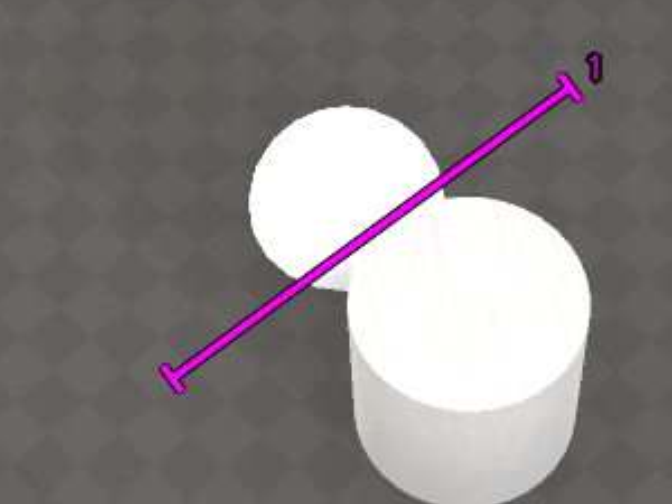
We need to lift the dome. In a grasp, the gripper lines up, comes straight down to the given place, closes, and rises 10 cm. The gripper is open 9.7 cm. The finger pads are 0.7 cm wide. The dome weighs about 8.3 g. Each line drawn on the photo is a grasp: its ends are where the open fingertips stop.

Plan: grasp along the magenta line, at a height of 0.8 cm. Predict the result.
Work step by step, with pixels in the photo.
Open fingertips: (172, 378) and (569, 87)
Way in: clear.
The fingers overlap it by 1.0 cm from their tips.
They meet a corner or a slope.
That's too steep for friction to hold.
Answer: It slips out of the fingers as they lift.
